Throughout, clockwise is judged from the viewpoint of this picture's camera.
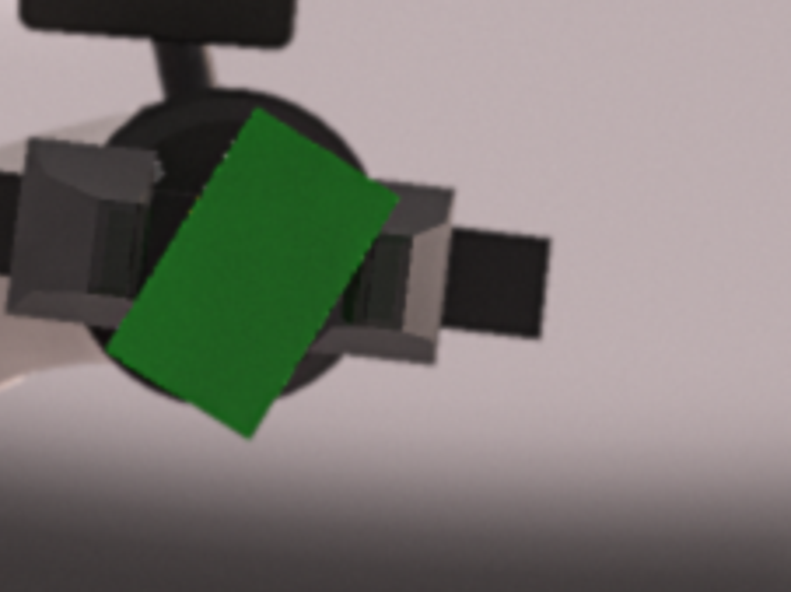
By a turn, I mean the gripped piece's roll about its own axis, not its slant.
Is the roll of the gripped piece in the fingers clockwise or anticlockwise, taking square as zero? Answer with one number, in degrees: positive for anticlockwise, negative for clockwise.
-25
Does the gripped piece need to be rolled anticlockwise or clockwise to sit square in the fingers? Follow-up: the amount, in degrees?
anticlockwise, 25 deg
